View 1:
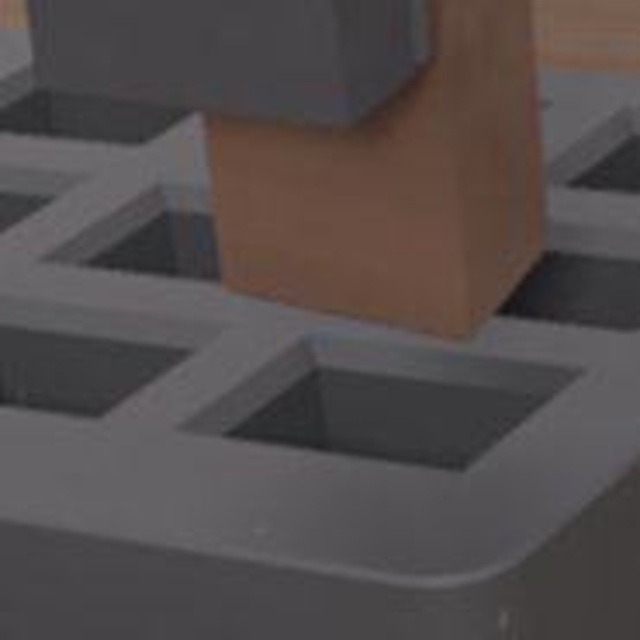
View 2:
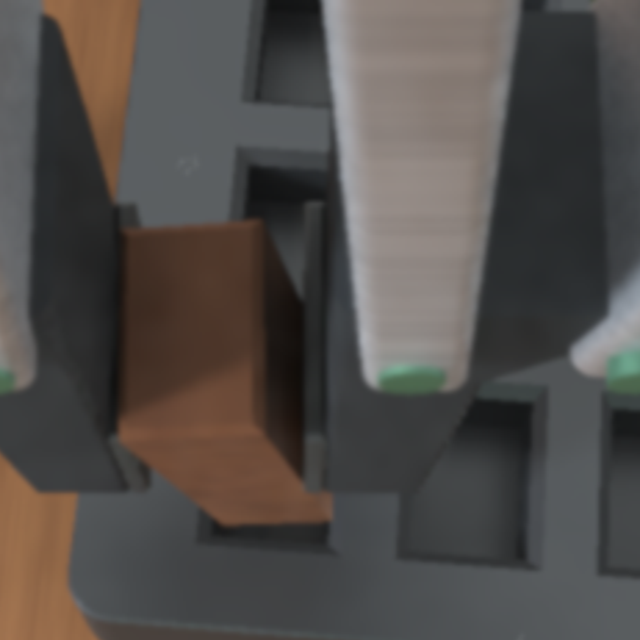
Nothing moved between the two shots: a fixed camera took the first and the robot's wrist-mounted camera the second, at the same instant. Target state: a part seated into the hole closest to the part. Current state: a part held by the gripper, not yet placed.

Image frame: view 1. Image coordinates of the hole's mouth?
x=381, y=399
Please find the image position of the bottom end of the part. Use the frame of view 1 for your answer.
x=387, y=276
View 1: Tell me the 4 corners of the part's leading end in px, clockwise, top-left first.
x=313, y=213, x=534, y=257, x=466, y=342, x=240, y=295
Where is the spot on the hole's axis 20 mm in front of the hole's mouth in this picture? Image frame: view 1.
x=341, y=117
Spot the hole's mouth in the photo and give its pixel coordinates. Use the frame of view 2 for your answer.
x=276, y=456
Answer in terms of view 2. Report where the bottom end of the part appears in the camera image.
x=278, y=443
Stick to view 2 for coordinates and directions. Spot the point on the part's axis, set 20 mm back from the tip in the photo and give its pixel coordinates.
x=244, y=399
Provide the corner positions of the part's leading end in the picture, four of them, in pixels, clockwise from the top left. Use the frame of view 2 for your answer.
x=231, y=373, x=324, y=368, x=325, y=515, x=231, y=518
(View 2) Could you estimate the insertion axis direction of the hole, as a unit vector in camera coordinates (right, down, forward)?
[0.01, 0.28, 0.96]
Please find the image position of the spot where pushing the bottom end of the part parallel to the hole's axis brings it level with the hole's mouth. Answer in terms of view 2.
x=278, y=469
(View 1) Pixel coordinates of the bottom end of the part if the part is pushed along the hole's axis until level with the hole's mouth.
x=404, y=400
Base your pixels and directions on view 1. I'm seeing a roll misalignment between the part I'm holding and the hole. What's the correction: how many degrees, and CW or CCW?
4° CW
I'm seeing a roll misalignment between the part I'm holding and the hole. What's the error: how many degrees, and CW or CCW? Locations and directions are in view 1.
4° CCW
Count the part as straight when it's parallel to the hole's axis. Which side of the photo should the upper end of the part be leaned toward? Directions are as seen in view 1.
The left.
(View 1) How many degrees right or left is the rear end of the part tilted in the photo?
2° right.
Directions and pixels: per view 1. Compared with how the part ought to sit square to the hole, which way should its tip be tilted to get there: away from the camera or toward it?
Toward it
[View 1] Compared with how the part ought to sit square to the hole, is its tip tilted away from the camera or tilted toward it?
Away from the camera
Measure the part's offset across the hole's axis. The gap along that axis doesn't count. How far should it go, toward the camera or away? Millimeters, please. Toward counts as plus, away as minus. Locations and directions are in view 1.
-0.6 mm
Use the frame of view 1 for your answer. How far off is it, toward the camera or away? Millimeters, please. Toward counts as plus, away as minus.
+0.6 mm
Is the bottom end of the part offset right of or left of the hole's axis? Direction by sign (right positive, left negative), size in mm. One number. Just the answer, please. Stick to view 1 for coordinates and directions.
1.6
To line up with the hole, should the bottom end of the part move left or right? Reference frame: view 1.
left
